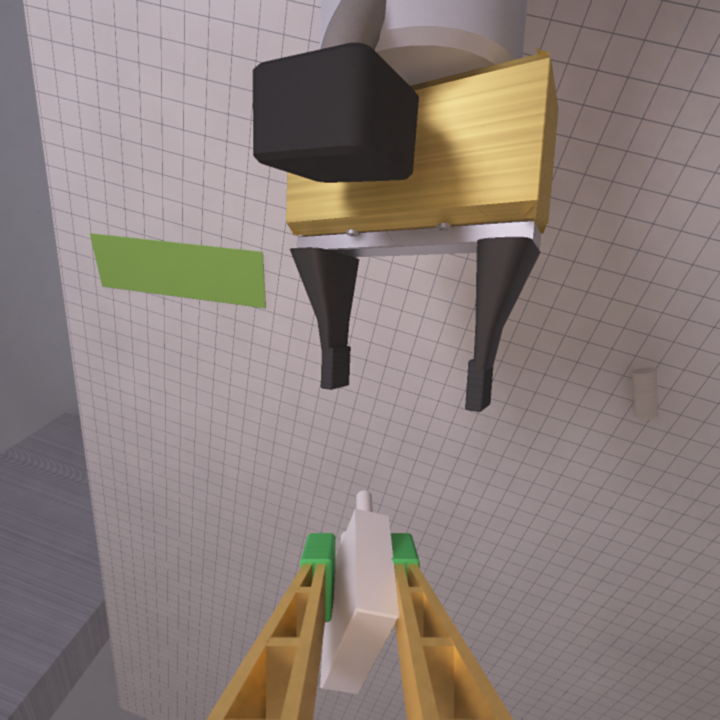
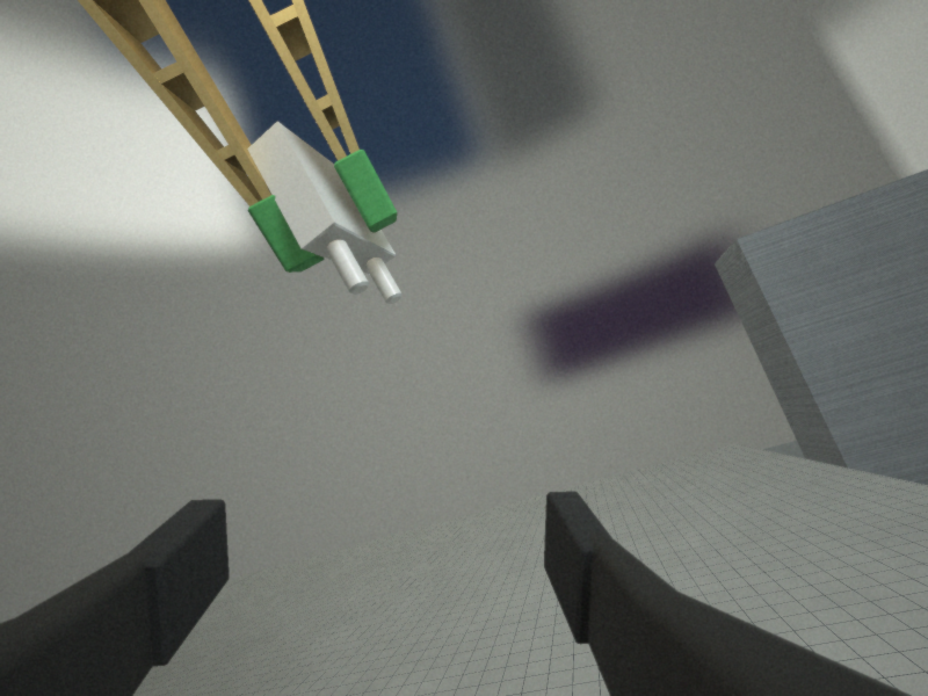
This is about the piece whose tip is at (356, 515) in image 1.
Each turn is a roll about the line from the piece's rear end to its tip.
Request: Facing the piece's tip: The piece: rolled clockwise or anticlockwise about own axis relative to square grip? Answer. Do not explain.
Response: anticlockwise

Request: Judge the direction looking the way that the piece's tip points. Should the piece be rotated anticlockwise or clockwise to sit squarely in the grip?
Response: anticlockwise

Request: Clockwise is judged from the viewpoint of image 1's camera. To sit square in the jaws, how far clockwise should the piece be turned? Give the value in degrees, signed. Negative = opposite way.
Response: -17

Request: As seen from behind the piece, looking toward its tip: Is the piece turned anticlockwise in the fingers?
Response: no
